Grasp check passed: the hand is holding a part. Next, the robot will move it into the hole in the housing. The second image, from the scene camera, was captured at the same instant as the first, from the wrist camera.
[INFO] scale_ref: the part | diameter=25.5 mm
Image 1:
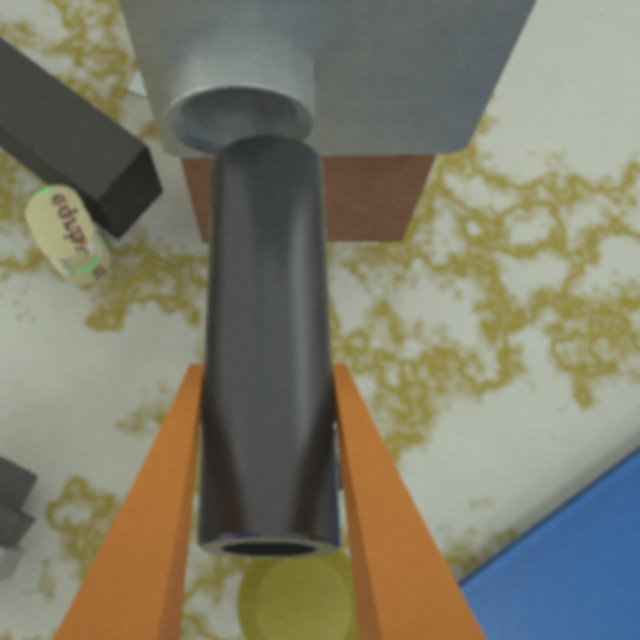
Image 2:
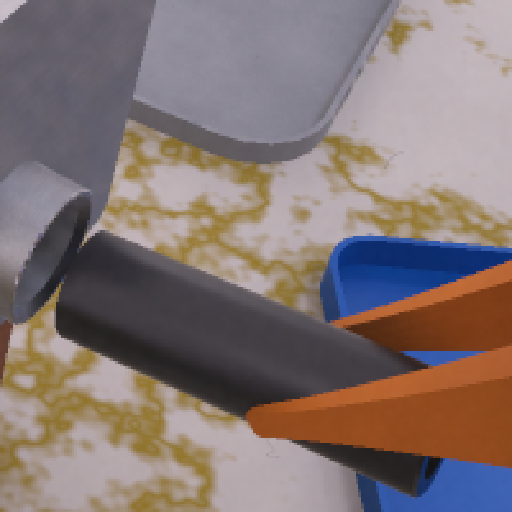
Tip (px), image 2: (84, 284)
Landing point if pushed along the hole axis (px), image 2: (61, 270)
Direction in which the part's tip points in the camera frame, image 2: [-0.80, -0.32, 0.50]
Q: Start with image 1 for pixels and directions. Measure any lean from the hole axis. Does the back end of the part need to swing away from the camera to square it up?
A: Yes
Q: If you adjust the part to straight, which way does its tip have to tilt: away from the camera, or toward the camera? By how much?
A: Toward the camera, 9 degrees
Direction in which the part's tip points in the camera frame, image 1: [0.01, -0.87, 0.49]
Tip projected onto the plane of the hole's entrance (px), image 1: (267, 145)
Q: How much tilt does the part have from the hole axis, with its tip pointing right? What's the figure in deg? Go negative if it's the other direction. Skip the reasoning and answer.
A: 0
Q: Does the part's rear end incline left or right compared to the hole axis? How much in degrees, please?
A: 0 degrees
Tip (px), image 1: (267, 169)
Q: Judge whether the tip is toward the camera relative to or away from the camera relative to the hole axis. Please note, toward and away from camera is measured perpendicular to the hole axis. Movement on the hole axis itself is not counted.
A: Away
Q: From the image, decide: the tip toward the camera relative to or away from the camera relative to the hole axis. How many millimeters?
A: 8.8 mm away
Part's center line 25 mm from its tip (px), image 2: (186, 328)
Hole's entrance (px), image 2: (53, 258)
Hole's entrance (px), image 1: (238, 126)
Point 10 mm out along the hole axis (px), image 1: (238, 167)
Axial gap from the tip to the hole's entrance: 6.2 mm
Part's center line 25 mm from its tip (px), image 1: (267, 267)
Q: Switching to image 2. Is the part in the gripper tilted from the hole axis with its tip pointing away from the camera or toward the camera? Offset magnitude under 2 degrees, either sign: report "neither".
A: Away
